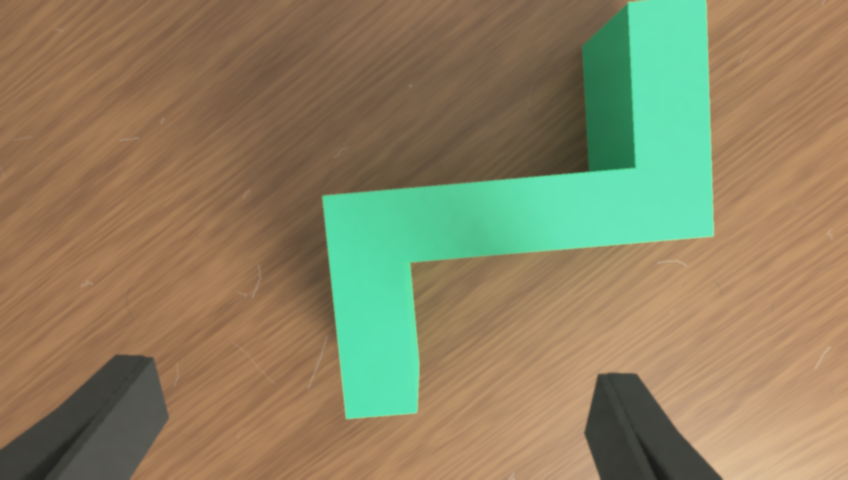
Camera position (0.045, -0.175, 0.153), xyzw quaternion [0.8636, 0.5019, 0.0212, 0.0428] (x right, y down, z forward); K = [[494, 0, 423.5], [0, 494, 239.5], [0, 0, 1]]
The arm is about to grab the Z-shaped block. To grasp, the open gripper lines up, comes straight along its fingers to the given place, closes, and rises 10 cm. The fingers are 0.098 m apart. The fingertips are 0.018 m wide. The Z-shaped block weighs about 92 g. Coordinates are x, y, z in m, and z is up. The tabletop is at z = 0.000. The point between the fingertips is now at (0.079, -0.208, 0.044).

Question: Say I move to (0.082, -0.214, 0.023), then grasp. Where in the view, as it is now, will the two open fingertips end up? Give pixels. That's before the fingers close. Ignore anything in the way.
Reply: (192, 377) and (551, 390)

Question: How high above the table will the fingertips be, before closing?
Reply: 0.023 m

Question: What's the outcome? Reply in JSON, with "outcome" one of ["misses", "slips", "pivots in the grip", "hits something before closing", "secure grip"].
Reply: {"outcome": "secure grip"}

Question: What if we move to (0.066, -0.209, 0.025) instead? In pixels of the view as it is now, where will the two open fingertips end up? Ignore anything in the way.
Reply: (169, 318) and (539, 332)
